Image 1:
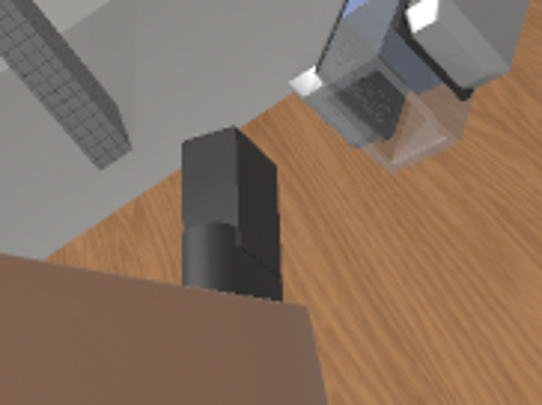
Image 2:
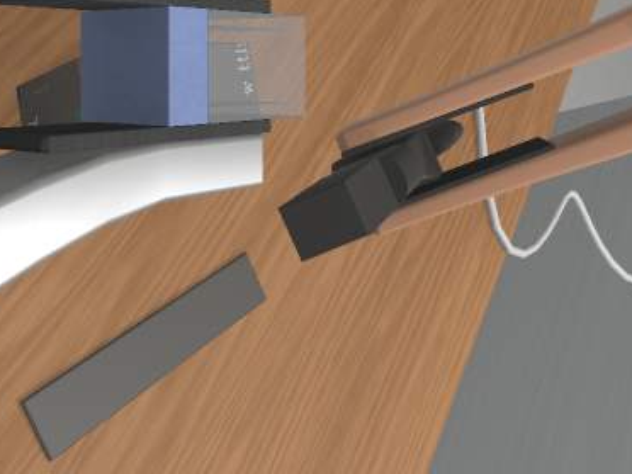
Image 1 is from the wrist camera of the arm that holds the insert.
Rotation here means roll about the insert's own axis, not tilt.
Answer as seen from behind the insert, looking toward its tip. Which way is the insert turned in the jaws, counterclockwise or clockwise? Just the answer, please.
Clockwise

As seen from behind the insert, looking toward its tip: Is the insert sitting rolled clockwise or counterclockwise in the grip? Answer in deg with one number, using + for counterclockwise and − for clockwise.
-4

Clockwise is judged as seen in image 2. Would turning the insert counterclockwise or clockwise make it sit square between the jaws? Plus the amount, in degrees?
Clockwise, 4°
